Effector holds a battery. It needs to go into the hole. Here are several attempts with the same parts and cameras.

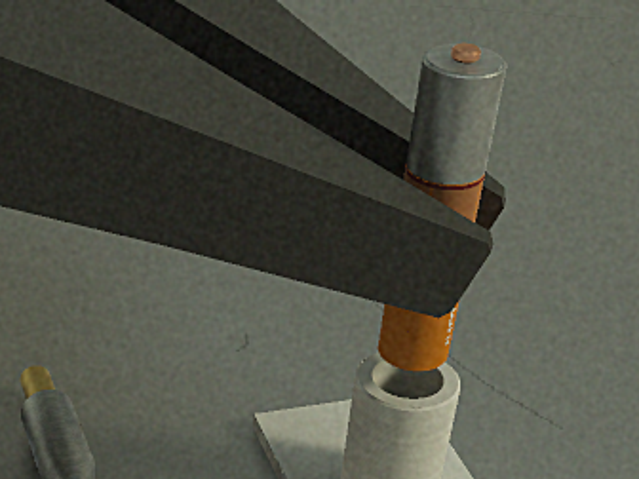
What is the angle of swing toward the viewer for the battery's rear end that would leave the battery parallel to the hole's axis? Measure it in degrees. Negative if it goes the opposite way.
0
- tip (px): (412, 353)
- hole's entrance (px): (408, 377)

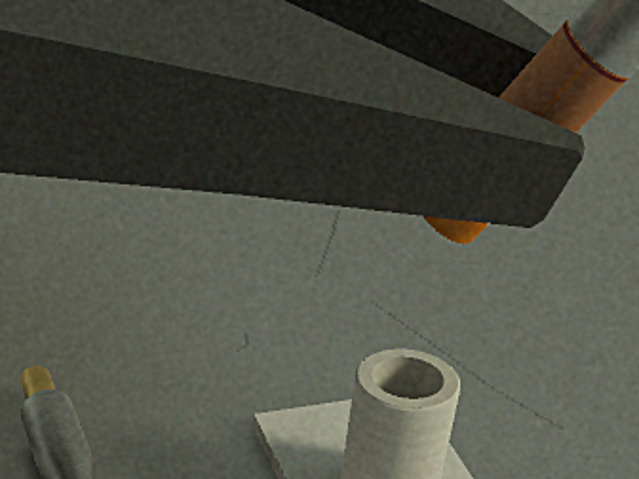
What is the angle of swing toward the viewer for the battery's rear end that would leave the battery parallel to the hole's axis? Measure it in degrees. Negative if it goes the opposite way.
-3
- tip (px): (443, 217)
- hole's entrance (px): (408, 377)
